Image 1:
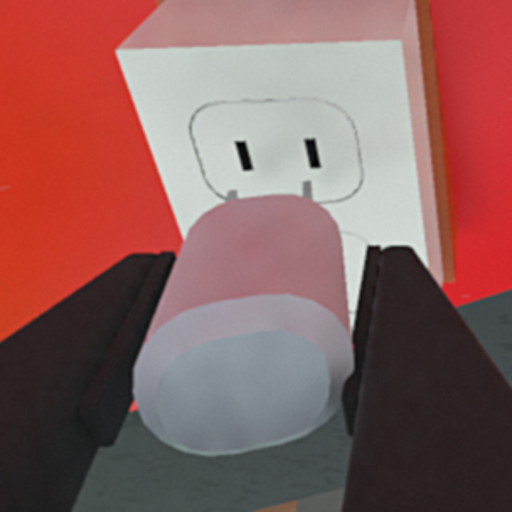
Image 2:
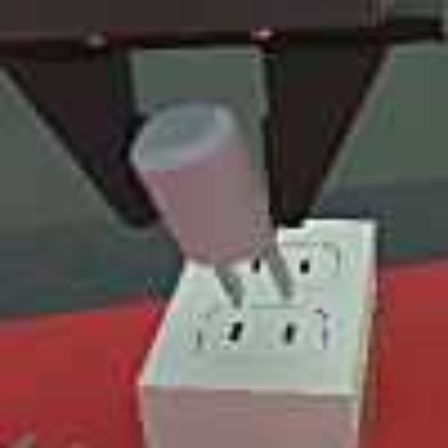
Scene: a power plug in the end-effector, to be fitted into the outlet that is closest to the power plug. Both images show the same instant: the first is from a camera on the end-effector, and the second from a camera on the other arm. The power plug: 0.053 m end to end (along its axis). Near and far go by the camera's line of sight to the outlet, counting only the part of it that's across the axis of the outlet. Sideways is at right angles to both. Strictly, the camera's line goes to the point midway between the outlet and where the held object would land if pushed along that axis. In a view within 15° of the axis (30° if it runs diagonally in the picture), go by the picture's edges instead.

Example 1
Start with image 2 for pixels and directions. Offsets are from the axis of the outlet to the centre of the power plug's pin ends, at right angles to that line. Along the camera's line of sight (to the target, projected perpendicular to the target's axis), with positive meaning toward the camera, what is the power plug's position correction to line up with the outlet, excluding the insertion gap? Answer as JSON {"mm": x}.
{"mm": 4.9}

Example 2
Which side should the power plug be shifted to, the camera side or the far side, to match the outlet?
The camera side, 4.9 mm.

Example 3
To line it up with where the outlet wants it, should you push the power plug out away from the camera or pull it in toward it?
Pull in

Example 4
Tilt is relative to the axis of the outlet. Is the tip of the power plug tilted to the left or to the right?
The tip is tilted to the right.

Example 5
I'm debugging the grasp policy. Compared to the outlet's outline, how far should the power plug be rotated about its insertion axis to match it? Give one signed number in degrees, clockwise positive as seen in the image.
-2°

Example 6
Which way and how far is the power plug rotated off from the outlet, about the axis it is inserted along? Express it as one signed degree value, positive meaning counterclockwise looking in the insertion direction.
-2°

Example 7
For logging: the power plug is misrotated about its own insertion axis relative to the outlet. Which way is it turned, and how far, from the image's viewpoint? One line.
clockwise 2 degrees

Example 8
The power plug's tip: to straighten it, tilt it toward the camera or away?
Toward, by 13°.

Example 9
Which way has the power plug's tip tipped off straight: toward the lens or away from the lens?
Away from the lens, by 13°.

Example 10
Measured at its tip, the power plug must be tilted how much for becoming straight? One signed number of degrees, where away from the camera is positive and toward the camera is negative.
-13°

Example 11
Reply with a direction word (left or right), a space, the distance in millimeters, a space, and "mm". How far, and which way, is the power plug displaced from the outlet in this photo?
right 1.2 mm

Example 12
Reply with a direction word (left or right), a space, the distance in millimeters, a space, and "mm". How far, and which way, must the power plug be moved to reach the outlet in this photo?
left 1.2 mm
